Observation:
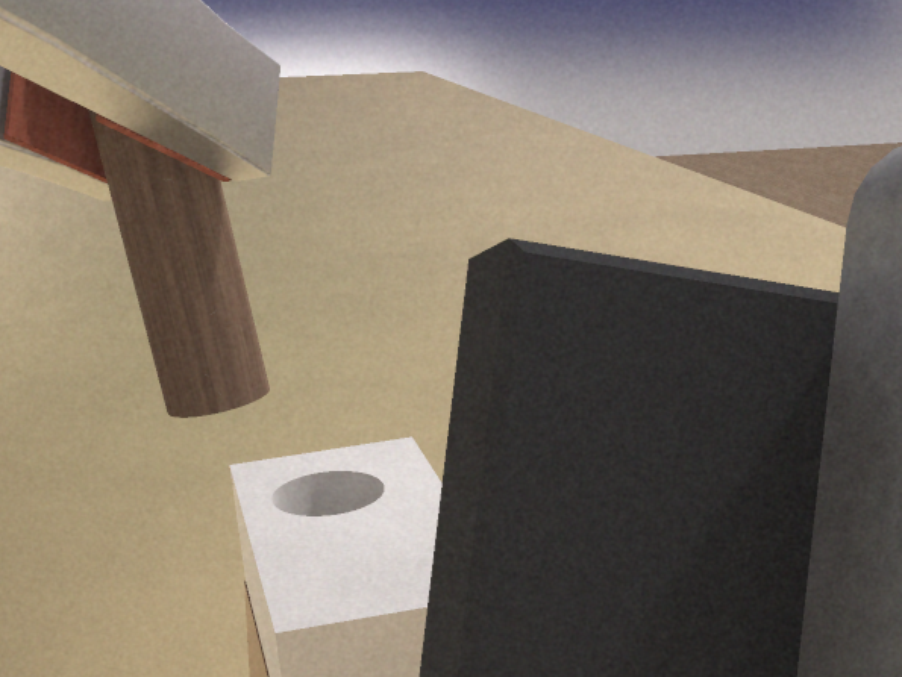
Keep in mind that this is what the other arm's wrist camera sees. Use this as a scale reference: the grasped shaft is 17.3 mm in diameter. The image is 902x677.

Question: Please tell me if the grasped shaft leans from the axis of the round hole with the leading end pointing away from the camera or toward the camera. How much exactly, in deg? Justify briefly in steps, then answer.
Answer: If it were straight, the grasped shaft would be seen about 71° from end-on
It's seen about 77° from end-on
Its rear end leans 77 - 71 = 6° away from the camera, so its leading end points toward the camera
Answer: 6° toward
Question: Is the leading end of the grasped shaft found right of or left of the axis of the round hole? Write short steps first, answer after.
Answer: Leading end at [218, 400], round hole at [328, 492]
Gap along the axis ≈ 16.9 mm
Pushed straight in, it lands at [231, 494]
Its miss has a component of 95.7 px left
Scale that way ≈ 5.97 px/mm
Offset = 95.7 / 5.97 = 16.0 mm
Answer: Left
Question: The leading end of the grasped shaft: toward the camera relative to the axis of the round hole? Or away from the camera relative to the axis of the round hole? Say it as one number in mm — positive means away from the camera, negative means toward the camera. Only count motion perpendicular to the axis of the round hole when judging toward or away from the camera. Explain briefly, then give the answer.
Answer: Leading end at [218, 400], round hole at [328, 492]
Gap along the axis ≈ 16.9 mm
Pushed straight in, it lands at [231, 494]
Its miss has a component of 10.4 px away from the camera
Scale that way ≈ 2.28 px/mm
Offset = 10.4 / 2.28 = 4.6 mm
Answer: 4.6
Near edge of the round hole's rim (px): [332, 515]
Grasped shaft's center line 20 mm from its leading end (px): [189, 282]
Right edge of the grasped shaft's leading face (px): [269, 388]
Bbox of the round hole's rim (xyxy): [271, 470, 384, 516]
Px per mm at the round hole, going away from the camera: 2.3
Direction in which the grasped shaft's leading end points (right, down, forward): [0.20, 0.93, 0.29]
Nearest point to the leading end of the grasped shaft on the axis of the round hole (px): [317, 397]
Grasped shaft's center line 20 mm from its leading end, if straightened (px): [202, 282]
